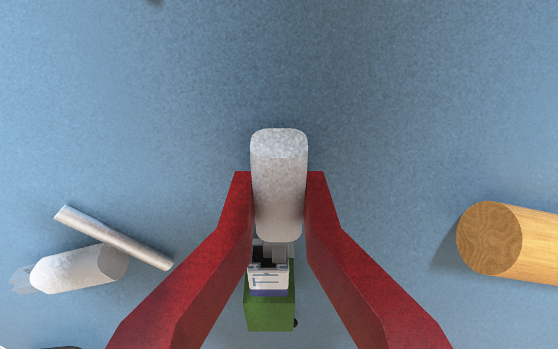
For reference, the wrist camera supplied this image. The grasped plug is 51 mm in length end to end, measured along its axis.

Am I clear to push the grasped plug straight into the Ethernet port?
No. Shift the grasped plug 4.1 mm left and 0.5 mm toward the camera. Then push it straight in.
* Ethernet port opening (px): [268, 254]
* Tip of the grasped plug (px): [279, 250]
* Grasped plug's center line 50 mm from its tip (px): [279, 144]
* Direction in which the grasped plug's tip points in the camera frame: [0.00, 0.75, 0.67]
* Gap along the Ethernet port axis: 1.5 mm
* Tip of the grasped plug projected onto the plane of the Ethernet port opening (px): [279, 252]
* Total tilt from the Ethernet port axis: 0°
